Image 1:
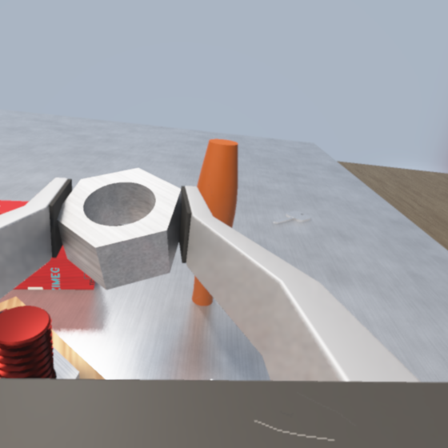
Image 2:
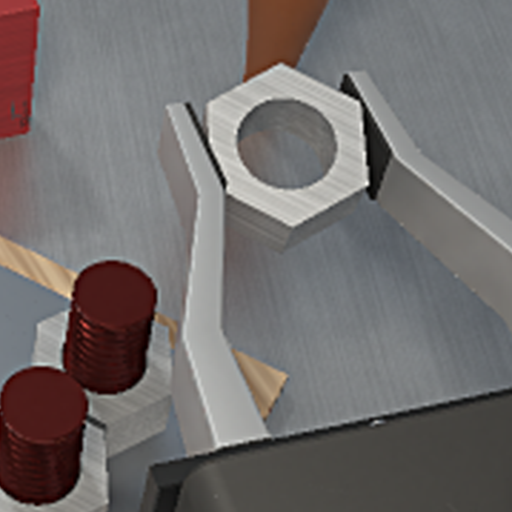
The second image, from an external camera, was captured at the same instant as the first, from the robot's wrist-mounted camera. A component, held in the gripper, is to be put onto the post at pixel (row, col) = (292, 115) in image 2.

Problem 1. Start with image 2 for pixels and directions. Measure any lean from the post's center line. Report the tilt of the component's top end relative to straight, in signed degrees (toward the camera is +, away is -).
+18°
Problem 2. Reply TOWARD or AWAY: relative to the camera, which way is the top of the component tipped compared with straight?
TOWARD
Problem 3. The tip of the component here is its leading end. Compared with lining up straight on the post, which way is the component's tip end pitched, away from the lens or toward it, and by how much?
Away from the lens, 18°
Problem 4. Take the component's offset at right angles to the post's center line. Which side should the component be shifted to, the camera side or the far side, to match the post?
The camera side, 23 mm.
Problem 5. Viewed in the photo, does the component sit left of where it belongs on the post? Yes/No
No
